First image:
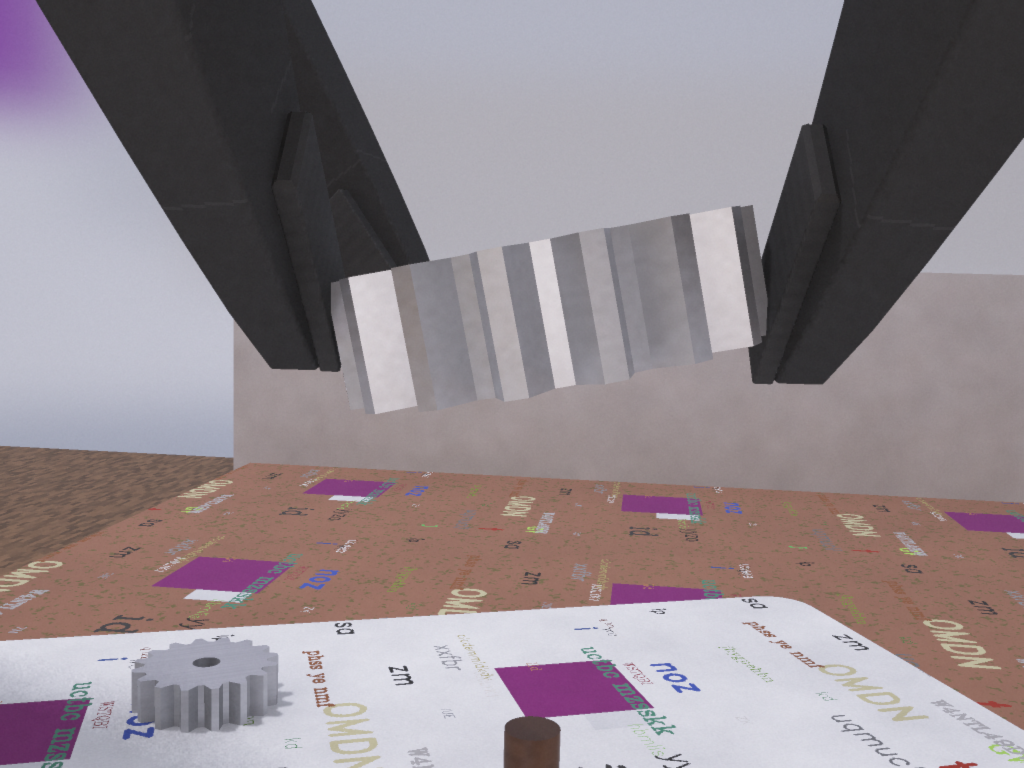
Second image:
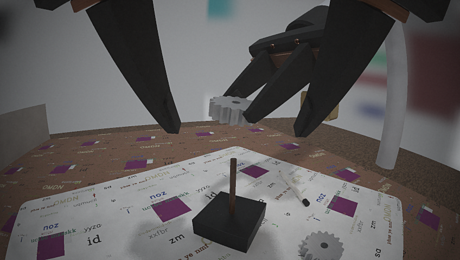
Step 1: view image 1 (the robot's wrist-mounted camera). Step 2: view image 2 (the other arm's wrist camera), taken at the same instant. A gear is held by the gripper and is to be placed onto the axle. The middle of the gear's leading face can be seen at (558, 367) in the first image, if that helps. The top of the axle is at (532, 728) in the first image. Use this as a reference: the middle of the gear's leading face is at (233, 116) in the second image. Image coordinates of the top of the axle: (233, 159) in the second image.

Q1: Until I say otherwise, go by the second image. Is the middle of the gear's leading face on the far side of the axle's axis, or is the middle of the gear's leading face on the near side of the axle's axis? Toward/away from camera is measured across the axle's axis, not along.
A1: far side
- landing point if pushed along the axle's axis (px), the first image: (547, 727)
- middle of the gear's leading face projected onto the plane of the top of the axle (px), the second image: (232, 158)
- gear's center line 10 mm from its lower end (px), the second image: (235, 104)
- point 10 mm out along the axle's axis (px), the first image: (535, 634)
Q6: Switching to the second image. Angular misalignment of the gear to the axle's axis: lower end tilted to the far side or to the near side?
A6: far side
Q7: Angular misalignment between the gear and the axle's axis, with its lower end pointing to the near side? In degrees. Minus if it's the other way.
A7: -10.2
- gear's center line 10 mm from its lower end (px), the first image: (540, 268)
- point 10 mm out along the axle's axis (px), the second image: (233, 148)
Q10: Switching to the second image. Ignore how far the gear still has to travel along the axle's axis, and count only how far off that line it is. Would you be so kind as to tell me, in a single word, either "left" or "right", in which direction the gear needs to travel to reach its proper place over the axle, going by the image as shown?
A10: right
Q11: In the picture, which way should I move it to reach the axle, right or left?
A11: right
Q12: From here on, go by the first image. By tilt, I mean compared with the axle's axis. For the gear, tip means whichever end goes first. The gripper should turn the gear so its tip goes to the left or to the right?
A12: So the tip goes to the left.
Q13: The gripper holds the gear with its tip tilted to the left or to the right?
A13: The tip is tilted to the right.
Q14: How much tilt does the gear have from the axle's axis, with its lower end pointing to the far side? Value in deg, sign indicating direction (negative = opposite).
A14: 0.7
